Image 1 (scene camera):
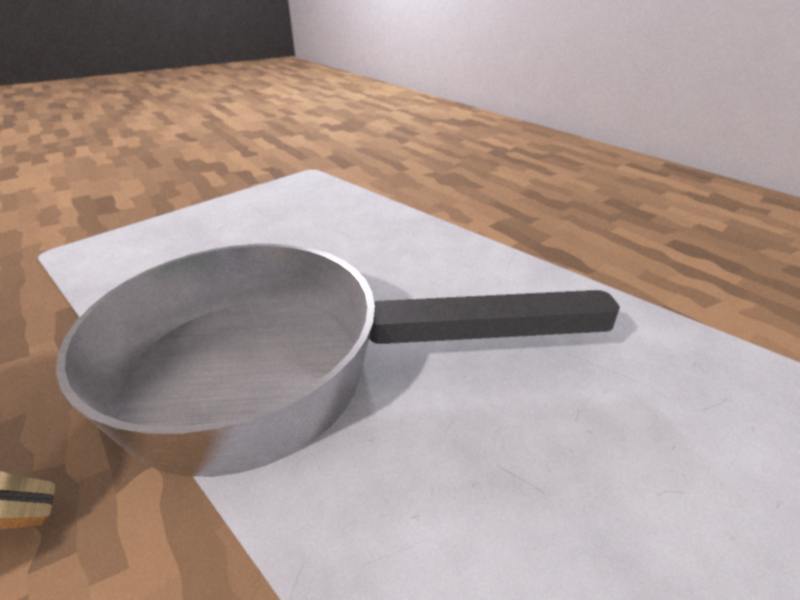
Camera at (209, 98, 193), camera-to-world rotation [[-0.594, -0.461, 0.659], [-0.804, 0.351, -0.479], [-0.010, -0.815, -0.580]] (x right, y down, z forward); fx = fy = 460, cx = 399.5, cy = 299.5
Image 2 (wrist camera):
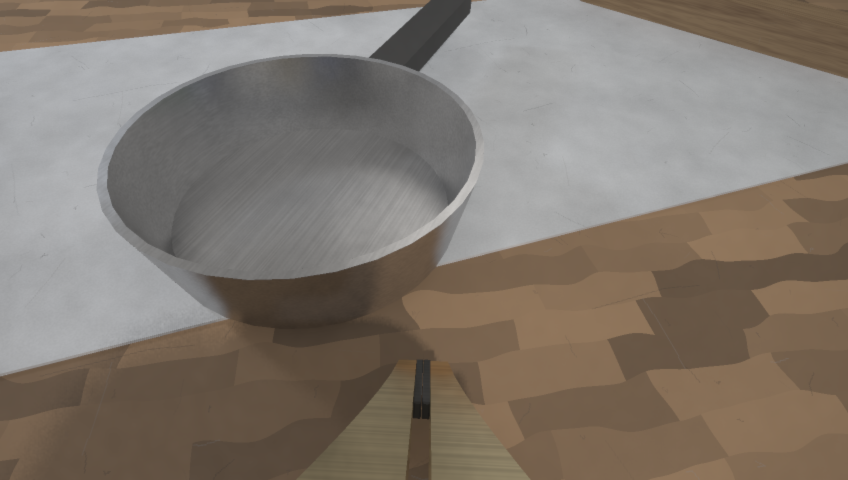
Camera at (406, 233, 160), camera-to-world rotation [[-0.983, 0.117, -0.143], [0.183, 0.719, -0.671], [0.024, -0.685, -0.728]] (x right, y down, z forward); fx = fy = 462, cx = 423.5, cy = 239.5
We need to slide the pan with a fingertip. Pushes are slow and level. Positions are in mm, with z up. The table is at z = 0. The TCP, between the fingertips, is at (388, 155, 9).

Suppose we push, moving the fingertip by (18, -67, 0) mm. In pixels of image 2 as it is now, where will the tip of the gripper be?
(356, 238)

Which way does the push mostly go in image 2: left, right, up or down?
up

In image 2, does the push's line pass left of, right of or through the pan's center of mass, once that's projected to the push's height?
Through it

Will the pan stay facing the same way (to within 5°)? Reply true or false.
true

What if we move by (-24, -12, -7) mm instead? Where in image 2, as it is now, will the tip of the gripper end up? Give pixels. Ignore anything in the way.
(477, 338)

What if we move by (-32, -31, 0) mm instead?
(485, 286)
